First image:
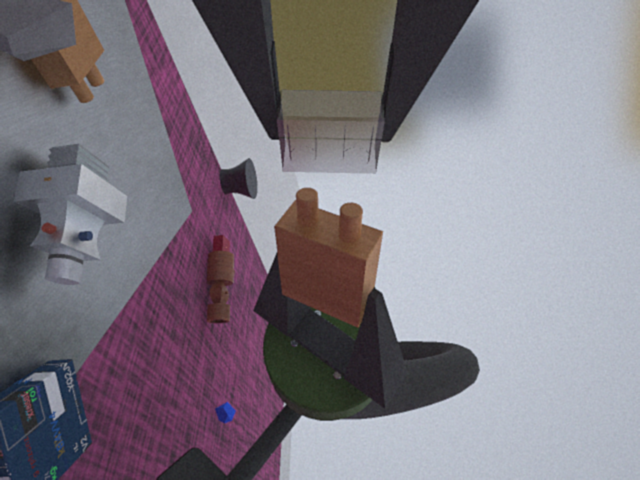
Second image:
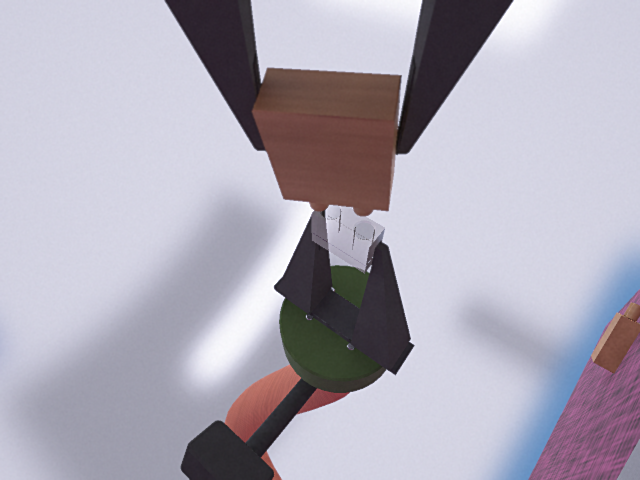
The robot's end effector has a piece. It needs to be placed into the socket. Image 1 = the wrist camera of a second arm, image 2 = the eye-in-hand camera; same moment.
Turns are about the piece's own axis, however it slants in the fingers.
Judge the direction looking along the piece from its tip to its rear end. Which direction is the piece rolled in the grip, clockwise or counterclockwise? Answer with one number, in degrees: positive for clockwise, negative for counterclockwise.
-9.1
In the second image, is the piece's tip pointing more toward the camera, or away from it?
away
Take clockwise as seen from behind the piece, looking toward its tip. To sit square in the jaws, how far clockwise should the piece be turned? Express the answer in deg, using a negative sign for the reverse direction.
-9.1
